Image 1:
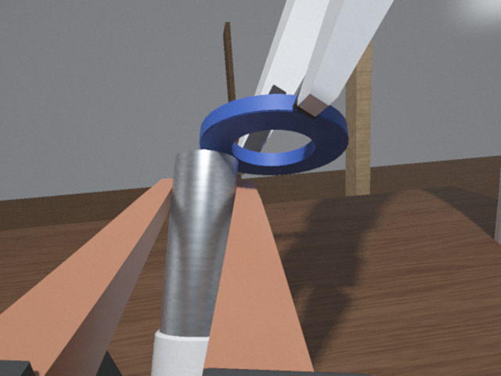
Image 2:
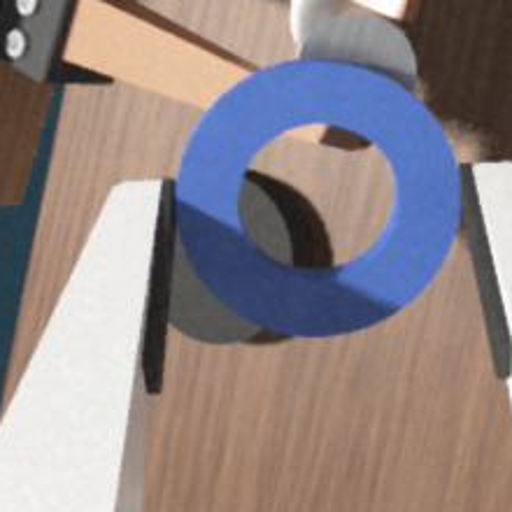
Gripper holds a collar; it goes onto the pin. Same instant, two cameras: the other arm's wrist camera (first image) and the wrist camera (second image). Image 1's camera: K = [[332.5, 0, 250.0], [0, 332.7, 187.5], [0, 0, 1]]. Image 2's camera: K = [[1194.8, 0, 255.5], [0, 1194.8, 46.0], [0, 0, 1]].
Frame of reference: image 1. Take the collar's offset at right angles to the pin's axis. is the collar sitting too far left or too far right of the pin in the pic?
too far right
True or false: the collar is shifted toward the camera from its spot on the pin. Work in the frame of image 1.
True
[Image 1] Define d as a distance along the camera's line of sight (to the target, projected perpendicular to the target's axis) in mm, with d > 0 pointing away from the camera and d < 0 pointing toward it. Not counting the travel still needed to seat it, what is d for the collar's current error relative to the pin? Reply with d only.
-1.5
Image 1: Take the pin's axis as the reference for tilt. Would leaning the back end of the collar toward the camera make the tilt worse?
No
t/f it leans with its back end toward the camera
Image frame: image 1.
false
